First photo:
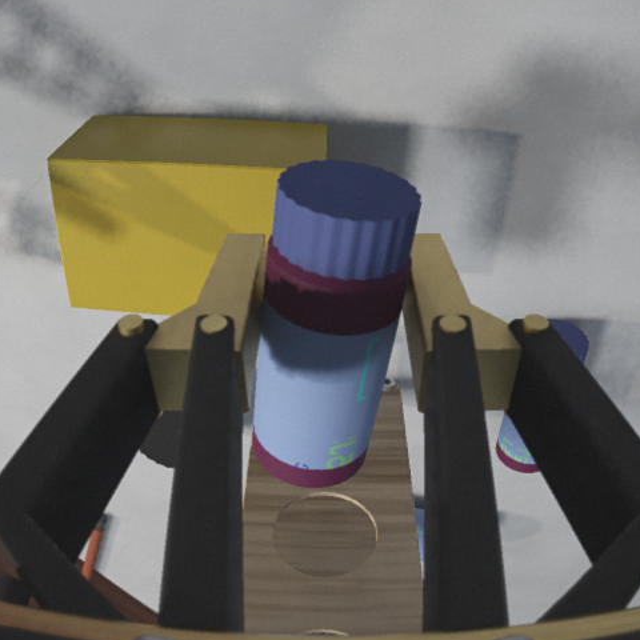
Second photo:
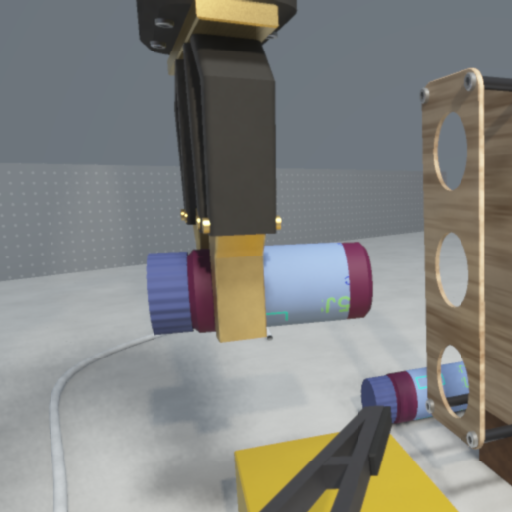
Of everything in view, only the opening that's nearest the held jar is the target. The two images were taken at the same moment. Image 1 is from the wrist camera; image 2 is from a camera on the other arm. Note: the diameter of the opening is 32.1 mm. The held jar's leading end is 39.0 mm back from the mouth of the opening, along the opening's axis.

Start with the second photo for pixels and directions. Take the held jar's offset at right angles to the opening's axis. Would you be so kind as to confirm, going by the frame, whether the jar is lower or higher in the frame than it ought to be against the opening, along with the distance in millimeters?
Lower, 1.1 mm
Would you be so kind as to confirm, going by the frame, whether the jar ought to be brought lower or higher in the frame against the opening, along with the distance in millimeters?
Higher, 1.1 mm
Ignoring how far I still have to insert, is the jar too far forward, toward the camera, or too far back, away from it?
It's too far forward.
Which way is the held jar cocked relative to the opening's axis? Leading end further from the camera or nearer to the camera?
nearer
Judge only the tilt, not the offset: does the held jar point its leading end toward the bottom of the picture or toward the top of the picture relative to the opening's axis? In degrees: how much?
down, 1°
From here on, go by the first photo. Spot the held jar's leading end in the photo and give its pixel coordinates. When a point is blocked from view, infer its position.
(309, 448)
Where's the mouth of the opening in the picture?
(324, 532)
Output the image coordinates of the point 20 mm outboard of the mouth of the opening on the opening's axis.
(325, 493)
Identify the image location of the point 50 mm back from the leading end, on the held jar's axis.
(334, 289)
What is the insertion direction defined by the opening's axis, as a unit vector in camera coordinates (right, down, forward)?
[-0.03, 0.86, 0.51]
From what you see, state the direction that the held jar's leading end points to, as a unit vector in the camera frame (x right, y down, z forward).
[-0.13, 0.86, 0.50]
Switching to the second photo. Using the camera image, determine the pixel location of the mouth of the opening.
(450, 269)
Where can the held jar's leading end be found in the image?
(365, 279)
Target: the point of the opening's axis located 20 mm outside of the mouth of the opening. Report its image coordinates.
(406, 273)
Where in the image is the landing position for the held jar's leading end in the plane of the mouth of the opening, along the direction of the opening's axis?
(455, 272)
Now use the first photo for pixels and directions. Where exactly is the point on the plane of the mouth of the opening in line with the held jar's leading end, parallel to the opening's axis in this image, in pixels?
(309, 531)
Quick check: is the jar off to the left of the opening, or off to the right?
It's off to the left.
